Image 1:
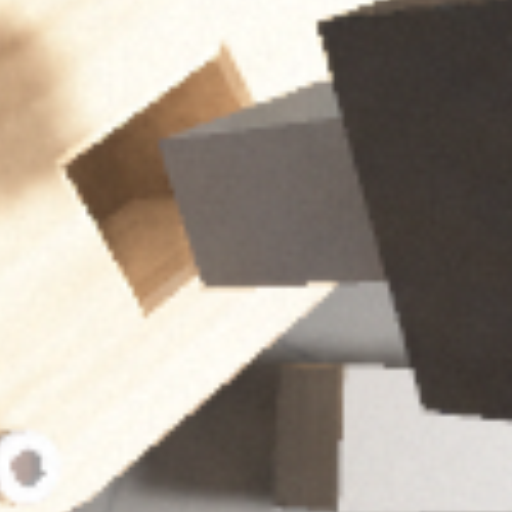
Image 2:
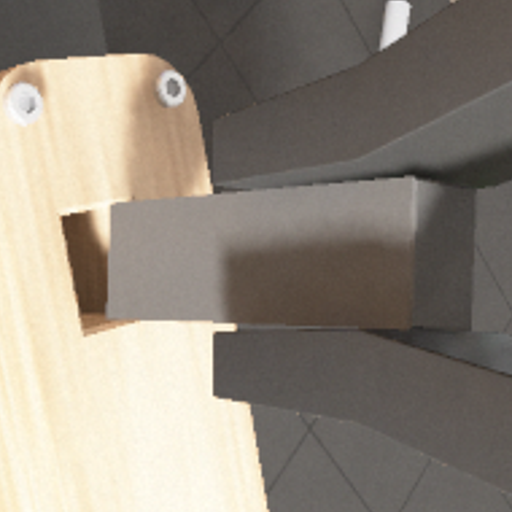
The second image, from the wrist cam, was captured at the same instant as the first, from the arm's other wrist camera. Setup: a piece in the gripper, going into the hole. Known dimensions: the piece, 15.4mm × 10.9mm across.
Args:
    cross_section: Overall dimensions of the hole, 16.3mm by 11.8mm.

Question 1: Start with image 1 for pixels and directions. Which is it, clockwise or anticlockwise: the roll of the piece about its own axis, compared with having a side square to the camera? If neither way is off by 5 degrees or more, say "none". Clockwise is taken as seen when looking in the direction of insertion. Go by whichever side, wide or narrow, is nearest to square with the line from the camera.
anticlockwise
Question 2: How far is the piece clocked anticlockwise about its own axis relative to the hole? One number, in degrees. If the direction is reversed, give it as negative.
-14
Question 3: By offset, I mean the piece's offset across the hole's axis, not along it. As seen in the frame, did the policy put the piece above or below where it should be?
Below
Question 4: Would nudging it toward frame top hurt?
No
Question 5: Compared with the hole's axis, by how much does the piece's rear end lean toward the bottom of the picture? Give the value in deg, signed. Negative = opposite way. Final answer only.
-1
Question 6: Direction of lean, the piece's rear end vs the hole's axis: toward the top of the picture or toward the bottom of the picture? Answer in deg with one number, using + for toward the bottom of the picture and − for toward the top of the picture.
-1
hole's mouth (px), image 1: [184, 177]
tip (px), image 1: [257, 183]
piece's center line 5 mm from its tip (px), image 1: [303, 178]
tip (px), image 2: [139, 263]
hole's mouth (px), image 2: [108, 265]
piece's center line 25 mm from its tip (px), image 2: [266, 260]
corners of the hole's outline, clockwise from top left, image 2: [63, 214], [130, 202], [151, 312], [86, 330]
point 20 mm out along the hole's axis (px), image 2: [200, 257]
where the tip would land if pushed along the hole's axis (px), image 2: [103, 266]
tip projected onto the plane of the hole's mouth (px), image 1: [189, 188]
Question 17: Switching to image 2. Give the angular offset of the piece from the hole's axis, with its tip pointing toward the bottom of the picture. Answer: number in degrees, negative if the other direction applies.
-2
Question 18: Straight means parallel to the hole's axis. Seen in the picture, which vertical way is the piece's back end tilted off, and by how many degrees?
Down, 2°
